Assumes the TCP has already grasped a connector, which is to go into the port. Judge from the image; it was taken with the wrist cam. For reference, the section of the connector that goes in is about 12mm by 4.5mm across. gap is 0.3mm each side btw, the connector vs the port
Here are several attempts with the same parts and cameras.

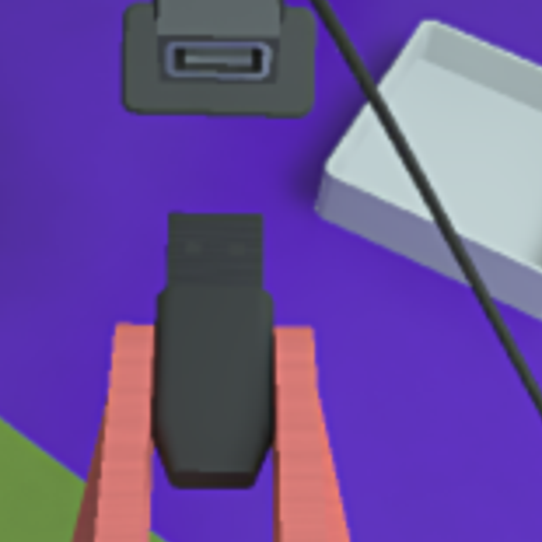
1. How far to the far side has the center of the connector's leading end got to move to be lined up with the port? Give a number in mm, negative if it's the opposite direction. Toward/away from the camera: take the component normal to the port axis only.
0
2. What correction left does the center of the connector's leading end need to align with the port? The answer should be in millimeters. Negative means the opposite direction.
0
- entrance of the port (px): [218, 59]
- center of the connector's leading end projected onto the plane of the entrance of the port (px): [218, 59]

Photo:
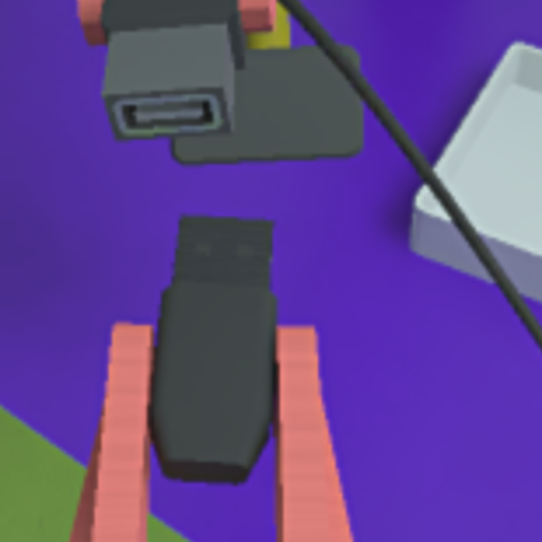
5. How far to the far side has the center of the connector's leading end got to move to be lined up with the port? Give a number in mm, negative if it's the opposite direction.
+2
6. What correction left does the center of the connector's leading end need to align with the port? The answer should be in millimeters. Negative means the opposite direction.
+9
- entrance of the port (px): [167, 114]
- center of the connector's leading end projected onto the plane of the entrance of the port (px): [231, 106]

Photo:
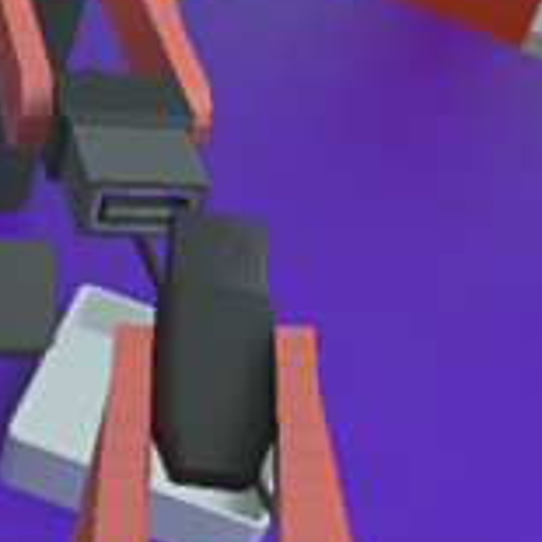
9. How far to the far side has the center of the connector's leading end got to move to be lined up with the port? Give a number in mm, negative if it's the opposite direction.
+4
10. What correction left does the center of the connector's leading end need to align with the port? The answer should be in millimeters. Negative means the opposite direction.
+8
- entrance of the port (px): [143, 210]
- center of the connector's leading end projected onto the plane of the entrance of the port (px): [193, 169]

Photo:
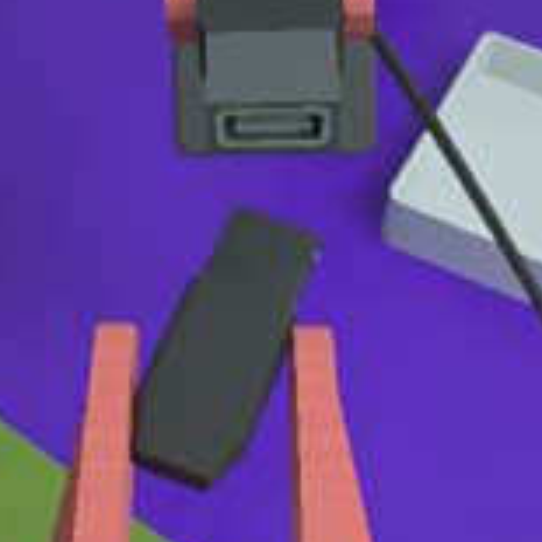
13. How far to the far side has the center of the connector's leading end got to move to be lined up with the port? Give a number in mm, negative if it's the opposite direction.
-6
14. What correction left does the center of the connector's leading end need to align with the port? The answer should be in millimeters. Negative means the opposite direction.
0
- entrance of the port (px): [273, 127]
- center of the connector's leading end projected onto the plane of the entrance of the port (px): [275, 155]

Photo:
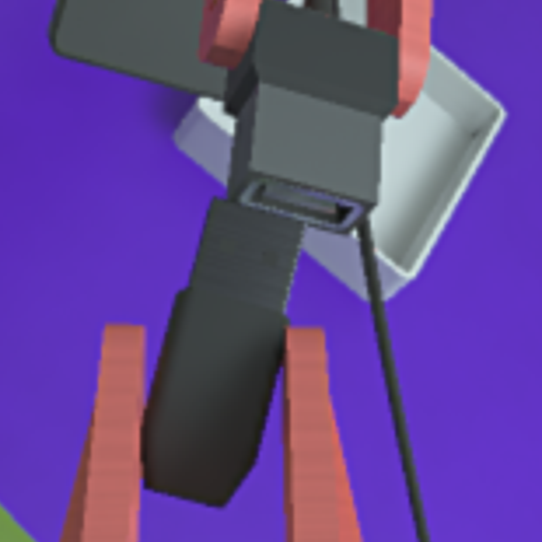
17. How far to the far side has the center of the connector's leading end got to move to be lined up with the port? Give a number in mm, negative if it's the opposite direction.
+2
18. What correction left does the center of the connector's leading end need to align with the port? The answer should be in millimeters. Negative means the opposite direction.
-5
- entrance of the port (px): [301, 204]
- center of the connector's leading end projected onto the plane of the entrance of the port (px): [259, 193]

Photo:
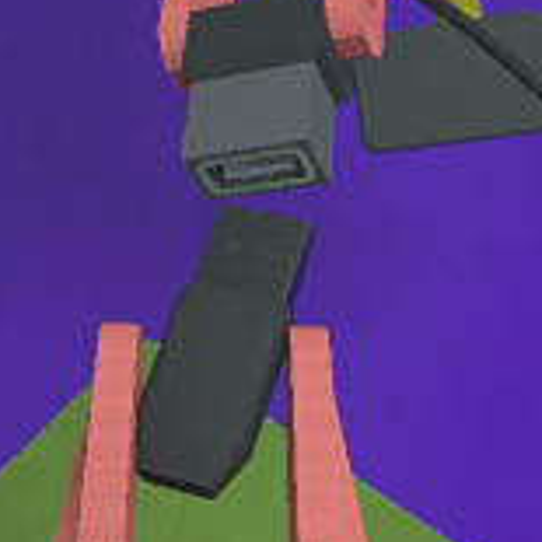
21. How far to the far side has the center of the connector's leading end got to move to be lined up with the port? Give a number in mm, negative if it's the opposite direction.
0
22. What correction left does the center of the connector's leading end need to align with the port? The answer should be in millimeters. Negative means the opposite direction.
+2
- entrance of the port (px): [255, 171]
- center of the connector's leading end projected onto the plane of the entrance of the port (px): [273, 174]

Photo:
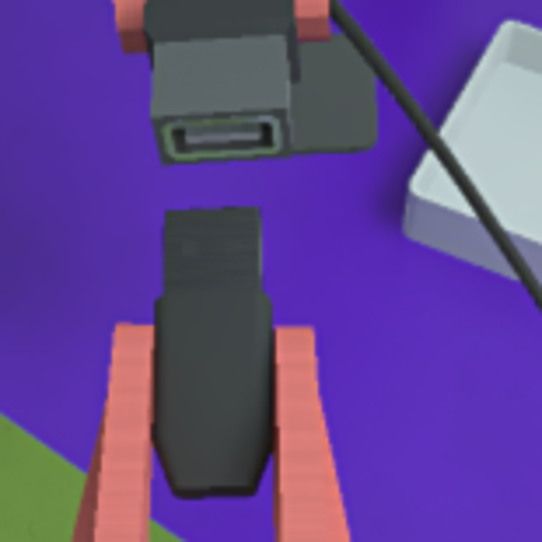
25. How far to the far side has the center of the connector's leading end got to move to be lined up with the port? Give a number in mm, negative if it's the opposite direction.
-5
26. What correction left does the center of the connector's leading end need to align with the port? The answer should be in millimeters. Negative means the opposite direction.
-1
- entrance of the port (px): [222, 137]
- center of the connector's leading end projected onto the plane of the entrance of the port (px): [214, 163]
